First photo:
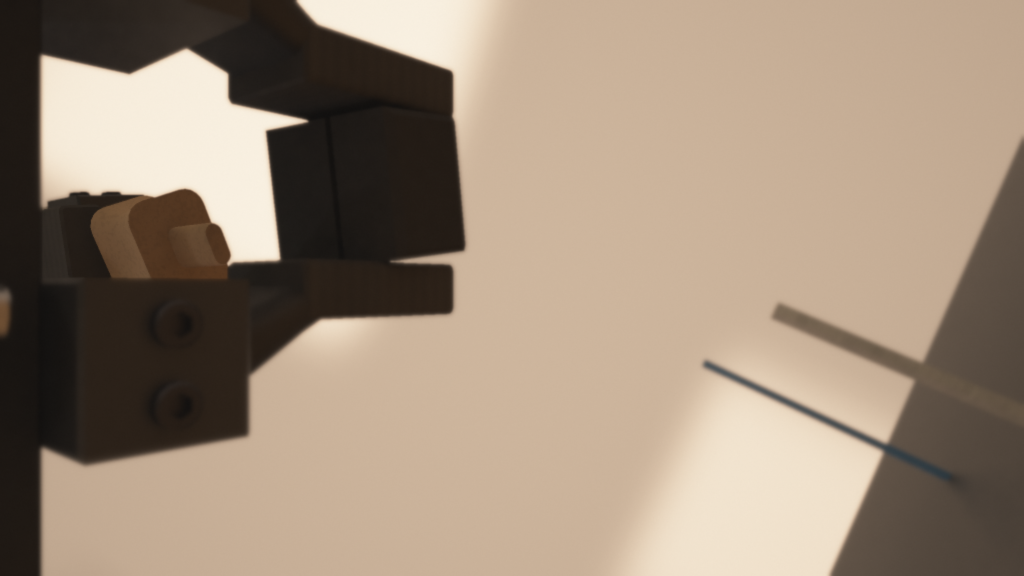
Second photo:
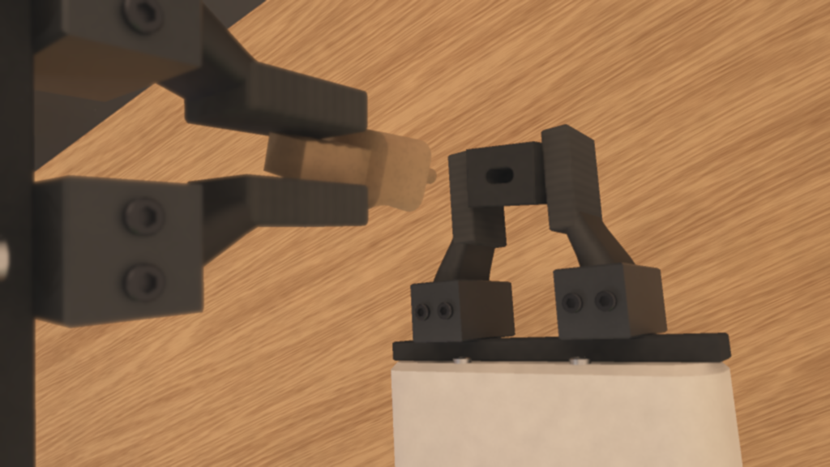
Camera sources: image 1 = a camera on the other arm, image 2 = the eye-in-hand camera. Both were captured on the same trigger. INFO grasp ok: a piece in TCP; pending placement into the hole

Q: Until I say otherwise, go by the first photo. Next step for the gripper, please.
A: Tilt the piece's back end 3 degrees towards the camera, pivoting on its leading end. Turn it 16 degrees counterclockwise, as seen from its back end. Shift the piece 6.2 mm up in the image. Then guide it straight in.
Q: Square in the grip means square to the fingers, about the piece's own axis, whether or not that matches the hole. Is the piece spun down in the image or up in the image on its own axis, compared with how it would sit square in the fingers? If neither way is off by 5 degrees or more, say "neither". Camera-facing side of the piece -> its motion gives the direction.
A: down
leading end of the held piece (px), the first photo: [218, 243]
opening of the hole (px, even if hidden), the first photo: [311, 198]
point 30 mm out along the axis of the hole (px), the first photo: [196, 212]
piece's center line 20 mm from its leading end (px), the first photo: [159, 249]
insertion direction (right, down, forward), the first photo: [0.85, -0.02, -0.52]
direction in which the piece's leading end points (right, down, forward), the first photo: [0.83, -0.02, -0.56]
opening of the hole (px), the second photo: [498, 175]
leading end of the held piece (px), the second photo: [424, 174]
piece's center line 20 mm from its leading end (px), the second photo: [366, 167]
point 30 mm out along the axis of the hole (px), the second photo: [432, 172]
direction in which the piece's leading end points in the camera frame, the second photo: [0.64, 0.00, 0.77]
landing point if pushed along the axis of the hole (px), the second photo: [479, 176]
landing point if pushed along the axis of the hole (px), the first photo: [315, 236]
